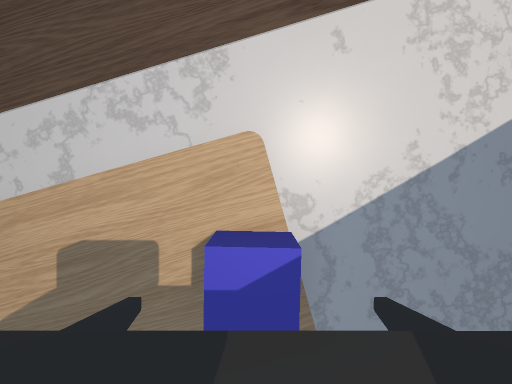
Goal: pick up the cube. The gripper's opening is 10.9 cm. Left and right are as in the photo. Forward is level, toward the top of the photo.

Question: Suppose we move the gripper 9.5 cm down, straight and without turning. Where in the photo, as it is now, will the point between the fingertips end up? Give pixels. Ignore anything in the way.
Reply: (257, 254)

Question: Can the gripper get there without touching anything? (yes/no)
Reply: yes
